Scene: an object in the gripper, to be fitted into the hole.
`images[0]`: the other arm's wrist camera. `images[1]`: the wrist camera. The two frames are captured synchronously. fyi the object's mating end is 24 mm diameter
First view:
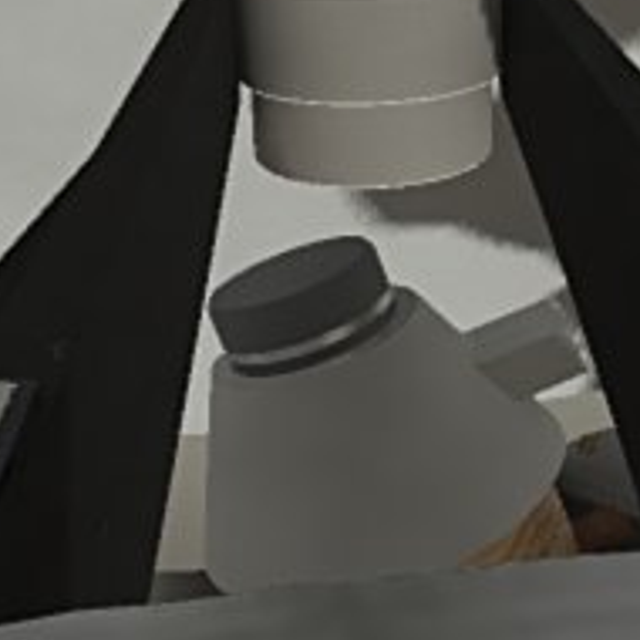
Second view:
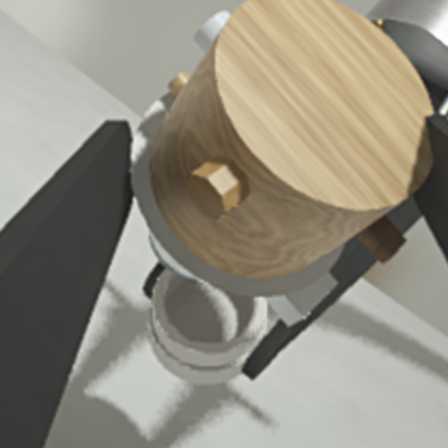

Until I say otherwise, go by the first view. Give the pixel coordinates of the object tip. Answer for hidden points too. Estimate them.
[287, 271]
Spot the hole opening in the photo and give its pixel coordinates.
[373, 150]
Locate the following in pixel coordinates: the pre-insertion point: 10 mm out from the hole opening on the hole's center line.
[375, 219]
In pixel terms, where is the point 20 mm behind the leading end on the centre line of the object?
[340, 397]
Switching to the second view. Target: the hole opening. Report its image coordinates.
[210, 300]
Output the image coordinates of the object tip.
[190, 238]
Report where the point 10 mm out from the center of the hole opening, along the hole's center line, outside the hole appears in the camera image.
[212, 285]
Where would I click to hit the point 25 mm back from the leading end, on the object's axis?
[227, 201]
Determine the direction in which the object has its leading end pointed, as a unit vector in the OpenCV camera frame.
[-0.37, 0.57, 0.73]
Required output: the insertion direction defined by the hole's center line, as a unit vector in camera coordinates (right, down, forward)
[-0.06, 0.71, 0.70]
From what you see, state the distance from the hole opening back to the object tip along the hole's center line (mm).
15.4
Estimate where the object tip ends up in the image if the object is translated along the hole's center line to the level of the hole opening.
[188, 264]
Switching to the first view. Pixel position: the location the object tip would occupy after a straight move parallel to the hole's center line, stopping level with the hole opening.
[282, 164]
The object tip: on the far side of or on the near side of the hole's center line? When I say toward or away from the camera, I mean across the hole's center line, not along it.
Near side
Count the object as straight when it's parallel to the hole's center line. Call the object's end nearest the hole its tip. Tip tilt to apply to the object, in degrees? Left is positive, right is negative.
-19°
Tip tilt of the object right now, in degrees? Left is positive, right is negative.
+19°
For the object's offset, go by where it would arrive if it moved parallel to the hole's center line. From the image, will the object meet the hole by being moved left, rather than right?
No
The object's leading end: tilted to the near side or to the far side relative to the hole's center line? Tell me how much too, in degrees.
7 degrees to the far side
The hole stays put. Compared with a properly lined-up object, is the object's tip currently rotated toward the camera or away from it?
The tip is rotated 7° away from the camera.
